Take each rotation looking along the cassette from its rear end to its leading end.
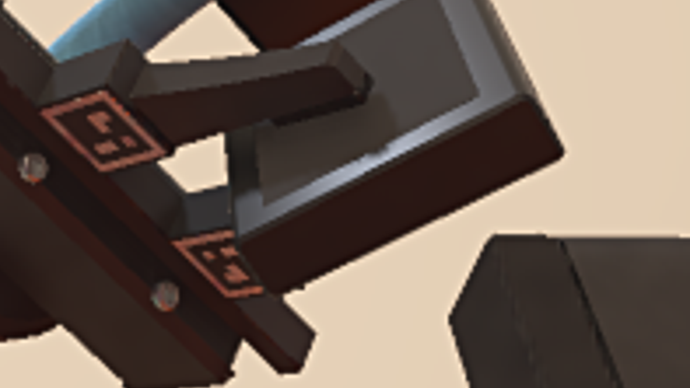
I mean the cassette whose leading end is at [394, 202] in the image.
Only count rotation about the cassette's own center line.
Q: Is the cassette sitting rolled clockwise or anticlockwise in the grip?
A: Anticlockwise
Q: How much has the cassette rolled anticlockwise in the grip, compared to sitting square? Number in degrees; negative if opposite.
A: 7
